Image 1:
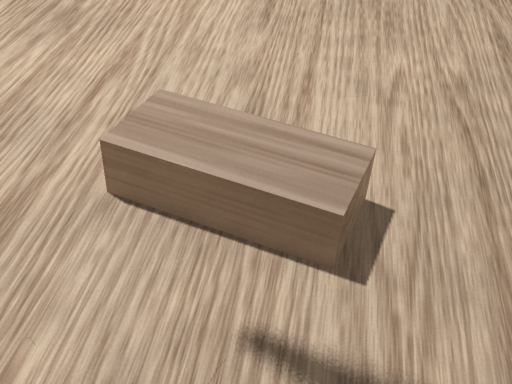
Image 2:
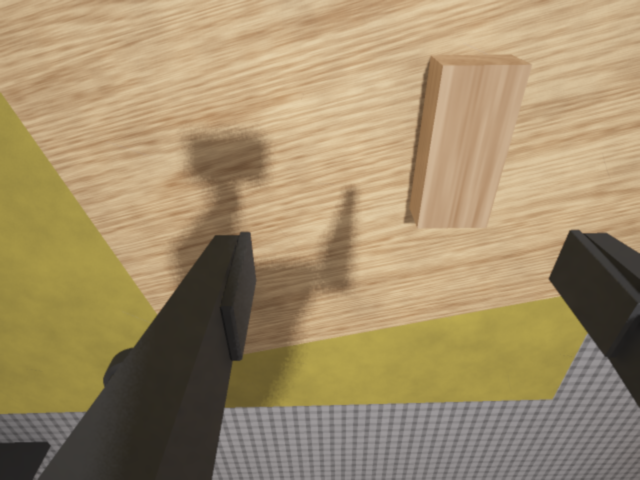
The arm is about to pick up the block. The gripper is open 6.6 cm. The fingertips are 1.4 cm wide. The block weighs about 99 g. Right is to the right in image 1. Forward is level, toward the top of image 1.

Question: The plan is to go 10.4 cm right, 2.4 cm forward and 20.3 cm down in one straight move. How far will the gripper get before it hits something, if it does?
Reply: About 19.5 cm
